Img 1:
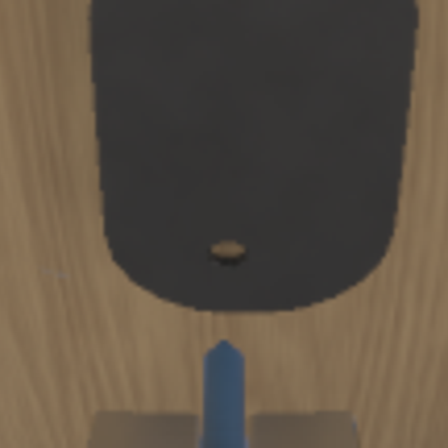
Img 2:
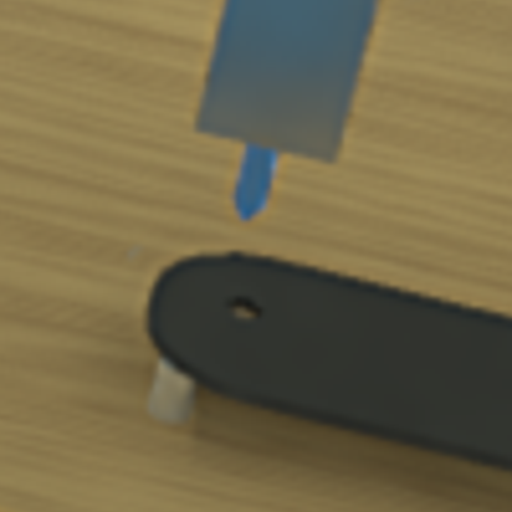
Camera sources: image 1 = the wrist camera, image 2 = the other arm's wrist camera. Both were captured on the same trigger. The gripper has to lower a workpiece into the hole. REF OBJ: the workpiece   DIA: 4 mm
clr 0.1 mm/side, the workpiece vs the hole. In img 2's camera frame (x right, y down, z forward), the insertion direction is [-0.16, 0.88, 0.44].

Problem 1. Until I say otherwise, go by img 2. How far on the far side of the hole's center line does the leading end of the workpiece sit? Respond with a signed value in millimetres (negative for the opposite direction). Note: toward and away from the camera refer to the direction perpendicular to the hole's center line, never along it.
0.4
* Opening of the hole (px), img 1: (228, 255)
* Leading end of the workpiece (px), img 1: (223, 342)
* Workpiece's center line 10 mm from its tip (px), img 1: (223, 413)
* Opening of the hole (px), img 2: (245, 306)
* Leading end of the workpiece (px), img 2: (244, 218)
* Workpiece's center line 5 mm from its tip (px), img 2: (254, 182)
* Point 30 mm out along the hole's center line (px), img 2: (301, 88)
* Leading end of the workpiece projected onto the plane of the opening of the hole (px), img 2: (224, 299)
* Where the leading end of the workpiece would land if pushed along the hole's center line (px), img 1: (223, 269)
